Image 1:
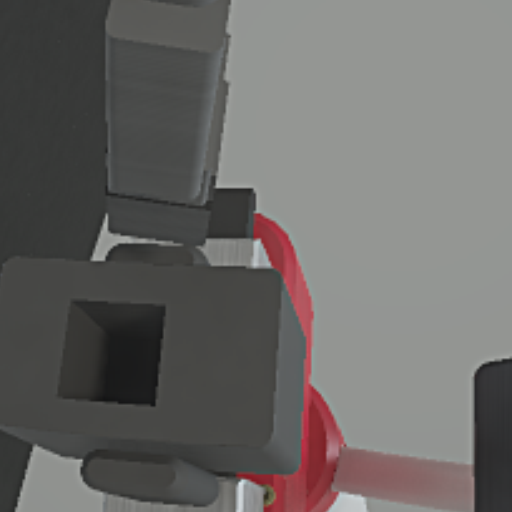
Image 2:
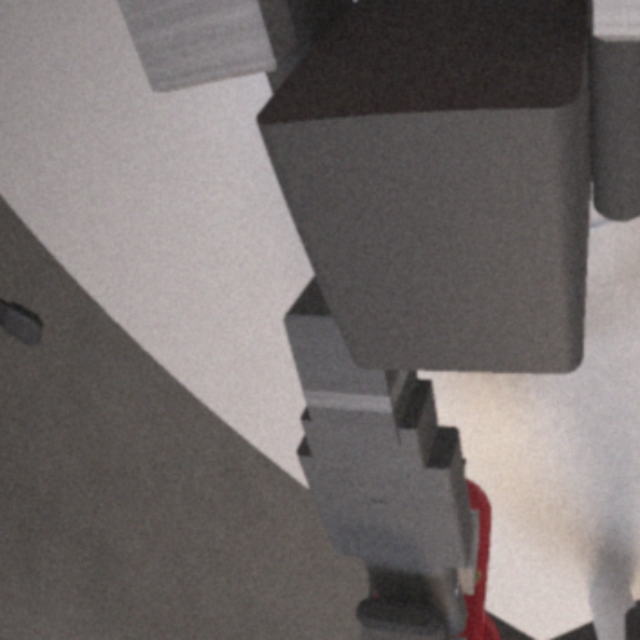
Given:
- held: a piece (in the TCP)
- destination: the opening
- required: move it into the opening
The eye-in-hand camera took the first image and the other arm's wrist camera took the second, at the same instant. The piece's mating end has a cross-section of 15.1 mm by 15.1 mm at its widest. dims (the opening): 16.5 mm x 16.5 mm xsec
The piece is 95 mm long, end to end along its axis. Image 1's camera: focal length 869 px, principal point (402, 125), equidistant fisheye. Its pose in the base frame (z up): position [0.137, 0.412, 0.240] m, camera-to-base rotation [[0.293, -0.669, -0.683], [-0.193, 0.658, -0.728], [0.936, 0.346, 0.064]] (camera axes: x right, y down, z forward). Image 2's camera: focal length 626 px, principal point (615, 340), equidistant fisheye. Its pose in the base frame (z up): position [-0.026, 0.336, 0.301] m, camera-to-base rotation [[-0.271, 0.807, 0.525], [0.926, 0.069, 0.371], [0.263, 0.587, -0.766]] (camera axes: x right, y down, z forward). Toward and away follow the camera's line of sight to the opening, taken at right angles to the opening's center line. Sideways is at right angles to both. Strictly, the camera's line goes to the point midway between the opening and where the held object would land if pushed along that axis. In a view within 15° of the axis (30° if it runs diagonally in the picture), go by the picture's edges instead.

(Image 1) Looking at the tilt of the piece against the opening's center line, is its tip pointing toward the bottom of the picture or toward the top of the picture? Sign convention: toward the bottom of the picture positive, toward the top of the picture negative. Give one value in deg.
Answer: +2

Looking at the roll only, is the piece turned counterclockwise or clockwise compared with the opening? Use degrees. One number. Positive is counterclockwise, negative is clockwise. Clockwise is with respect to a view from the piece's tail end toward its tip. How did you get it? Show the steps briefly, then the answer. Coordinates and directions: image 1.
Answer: Across its tip, its midline runs from (118, 192) to (206, 205)
Matched to the opening, that would run from (118, 192) to (206, 205)
So it's rolled about 0°
So: 0

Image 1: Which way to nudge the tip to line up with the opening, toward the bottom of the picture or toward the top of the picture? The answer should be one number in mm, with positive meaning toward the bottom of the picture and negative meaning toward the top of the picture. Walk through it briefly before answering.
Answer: Tip at (162, 199), opening at (111, 351)
Gap along the axis ≈ 6.4 mm
Pushed straight in, it lands at (172, 215)
Its miss has a component of 138.9 px toward the top of the picture
Scale that way ≈ 5.87 px/mm
Offset = 138.9 / 5.87 = 23.7 mm
So: +23.7

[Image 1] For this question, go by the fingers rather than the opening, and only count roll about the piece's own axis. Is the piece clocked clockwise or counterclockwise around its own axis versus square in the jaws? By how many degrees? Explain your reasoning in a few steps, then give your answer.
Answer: Across its tip, its midline runs from (118, 192) to (206, 205)
Square in the fingers, that would run from (118, 192) to (206, 205)
So it's rolled about 0°
So: 0 deg

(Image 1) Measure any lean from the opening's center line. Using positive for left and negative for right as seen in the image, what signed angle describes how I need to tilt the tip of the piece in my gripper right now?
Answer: -16°

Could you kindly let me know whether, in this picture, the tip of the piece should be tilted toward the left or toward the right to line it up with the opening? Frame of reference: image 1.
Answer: The tip should be tilted toward the right.
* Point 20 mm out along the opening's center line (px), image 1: (67, 312)
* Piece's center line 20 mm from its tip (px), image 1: (167, 136)
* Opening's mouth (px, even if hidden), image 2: (496, 224)
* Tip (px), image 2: (344, 290)
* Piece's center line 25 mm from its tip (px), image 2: (369, 413)
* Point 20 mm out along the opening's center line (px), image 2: (509, 315)
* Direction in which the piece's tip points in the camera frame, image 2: [0.07, -0.82, -0.57]
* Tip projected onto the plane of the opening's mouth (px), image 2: (332, 260)
